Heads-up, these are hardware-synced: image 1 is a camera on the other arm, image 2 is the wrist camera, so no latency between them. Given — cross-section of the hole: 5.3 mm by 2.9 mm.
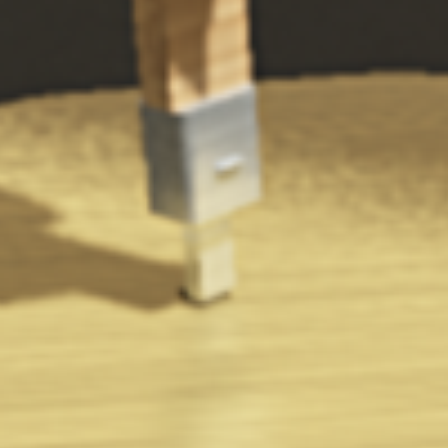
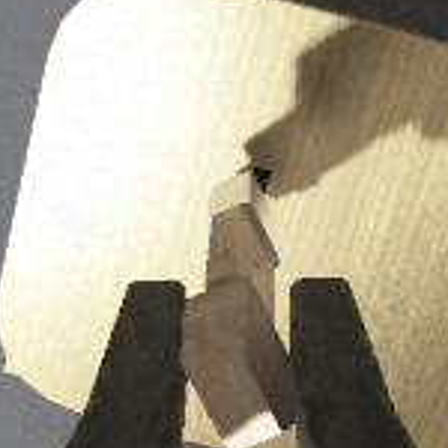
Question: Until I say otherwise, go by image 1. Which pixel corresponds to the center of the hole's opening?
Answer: (204, 292)
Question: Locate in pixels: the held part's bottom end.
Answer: (211, 291)
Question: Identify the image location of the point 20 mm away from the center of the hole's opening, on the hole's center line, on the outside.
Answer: (199, 118)
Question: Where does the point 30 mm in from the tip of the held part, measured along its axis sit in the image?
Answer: (191, 19)
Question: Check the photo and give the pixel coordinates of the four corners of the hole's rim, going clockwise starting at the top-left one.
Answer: (179, 288), (227, 285), (230, 296), (181, 299)
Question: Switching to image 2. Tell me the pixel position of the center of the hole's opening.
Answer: (259, 184)
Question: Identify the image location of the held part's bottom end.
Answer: (245, 186)
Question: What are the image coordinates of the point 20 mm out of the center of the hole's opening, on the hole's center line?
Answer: (250, 237)
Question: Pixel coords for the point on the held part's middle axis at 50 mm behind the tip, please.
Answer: (239, 342)
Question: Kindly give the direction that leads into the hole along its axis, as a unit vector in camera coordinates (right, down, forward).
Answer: [0.06, -0.30, 0.95]
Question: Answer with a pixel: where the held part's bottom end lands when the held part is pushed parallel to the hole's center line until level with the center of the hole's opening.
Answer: (245, 183)
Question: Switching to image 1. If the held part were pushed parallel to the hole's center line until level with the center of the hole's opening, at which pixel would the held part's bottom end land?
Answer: (211, 300)
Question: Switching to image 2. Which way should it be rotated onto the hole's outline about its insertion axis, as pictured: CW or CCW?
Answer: CW
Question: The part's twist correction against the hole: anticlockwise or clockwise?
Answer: The twist correction is clockwise.
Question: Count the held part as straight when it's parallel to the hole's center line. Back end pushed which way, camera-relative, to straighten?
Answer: Away from the camera.
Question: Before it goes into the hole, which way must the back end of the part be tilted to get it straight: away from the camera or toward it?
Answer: The back end must be tilted 2° away from the camera.
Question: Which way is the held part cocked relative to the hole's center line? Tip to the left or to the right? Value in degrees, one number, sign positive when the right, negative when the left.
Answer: -3
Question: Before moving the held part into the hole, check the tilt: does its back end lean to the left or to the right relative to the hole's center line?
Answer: right
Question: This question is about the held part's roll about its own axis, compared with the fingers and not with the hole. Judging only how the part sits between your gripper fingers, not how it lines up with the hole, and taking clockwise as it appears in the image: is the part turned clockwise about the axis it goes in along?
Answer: No
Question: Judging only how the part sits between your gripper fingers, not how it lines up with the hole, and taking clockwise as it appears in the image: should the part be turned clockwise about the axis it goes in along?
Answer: Yes
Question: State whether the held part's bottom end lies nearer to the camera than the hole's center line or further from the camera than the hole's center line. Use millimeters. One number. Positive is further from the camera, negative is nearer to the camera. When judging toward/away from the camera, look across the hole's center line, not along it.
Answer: 0
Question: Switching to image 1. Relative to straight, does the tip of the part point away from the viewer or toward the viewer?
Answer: toward
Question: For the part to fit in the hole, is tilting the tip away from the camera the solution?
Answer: Yes
